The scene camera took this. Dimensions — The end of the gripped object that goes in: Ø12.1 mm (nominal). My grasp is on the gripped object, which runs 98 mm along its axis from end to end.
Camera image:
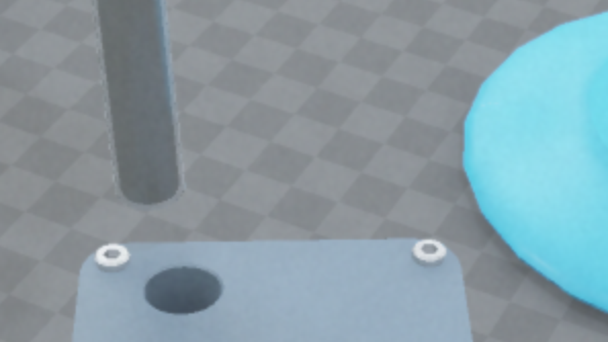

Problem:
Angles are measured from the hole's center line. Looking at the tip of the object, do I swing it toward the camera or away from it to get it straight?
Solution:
Away

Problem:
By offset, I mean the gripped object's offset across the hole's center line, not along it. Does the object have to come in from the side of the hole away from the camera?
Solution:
Yes

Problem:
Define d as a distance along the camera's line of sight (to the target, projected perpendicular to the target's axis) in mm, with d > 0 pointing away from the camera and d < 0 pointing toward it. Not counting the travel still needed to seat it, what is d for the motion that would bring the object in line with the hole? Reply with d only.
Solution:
-15.2

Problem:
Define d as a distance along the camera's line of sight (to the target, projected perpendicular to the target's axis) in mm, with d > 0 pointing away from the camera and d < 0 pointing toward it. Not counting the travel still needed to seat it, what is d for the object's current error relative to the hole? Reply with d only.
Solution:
15.2

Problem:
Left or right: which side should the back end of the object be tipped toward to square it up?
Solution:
Right

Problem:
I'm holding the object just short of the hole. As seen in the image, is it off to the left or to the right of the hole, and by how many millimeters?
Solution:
To the left, 4.5 mm
